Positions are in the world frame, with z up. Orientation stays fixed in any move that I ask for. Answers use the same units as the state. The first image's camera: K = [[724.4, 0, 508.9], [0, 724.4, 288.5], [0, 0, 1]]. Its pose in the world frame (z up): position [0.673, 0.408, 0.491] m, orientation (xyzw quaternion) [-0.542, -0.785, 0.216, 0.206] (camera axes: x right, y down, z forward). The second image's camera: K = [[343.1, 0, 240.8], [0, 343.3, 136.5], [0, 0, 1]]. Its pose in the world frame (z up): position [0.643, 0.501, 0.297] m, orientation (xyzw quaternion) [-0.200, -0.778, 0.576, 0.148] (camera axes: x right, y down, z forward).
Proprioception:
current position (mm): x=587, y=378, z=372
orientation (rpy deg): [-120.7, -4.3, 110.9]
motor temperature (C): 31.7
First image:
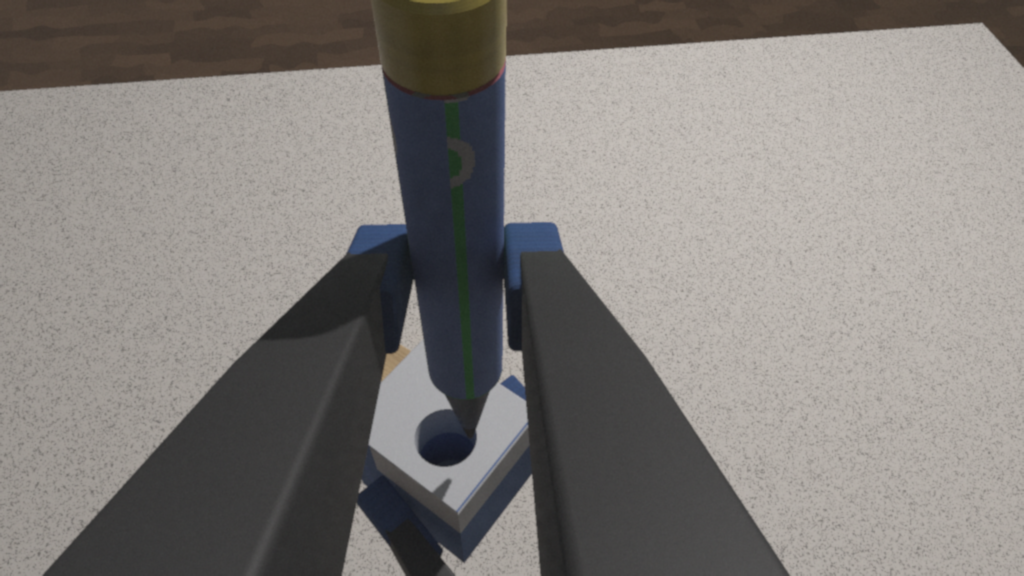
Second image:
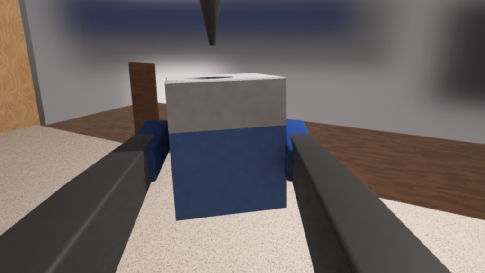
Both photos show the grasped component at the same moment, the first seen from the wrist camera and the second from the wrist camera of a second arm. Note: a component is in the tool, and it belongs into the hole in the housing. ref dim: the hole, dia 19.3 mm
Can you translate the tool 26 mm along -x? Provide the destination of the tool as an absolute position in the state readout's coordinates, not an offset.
x=561, y=378, z=372

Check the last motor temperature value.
31.7 C
